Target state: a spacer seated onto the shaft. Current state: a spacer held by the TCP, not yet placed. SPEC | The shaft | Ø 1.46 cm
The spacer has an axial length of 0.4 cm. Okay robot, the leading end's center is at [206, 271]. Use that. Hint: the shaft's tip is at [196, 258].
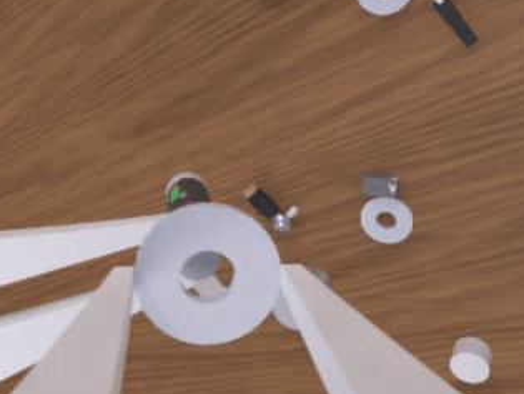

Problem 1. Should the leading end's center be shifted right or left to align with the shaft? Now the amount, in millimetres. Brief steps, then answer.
Leading end at [206, 271], shaft at [196, 258]
Gap along the axis ≈ 16.7 mm
Pushed straight on, it lands at [203, 252]
Its miss has a component of 7.3 px right
Scale that way ≈ 3.2 px/mm
Offset = 7.3 / 3.2 = 2.3 mm
=> left, 2.3 mm

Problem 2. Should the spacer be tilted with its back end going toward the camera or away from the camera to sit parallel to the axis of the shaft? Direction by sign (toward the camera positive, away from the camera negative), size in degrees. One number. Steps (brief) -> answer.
If it were straight, the spacer would be seen about 21° from end-on
It's seen about 22° from end-on
Its back end leans 22 - 21 = 1° away from the camera, so its leading end points toward the camera
=> 1

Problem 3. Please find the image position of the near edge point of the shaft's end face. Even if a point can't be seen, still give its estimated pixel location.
[193, 236]

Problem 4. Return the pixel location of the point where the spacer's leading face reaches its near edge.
[195, 203]

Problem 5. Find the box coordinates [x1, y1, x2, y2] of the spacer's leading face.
[135, 202, 277, 336]

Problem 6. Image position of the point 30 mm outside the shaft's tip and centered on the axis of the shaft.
[202, 297]

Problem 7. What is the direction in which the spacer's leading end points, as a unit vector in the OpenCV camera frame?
[-0.01, -0.23, 0.97]

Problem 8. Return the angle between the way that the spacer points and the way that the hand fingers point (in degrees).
0°

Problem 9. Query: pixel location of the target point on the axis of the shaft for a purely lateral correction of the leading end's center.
[199, 278]
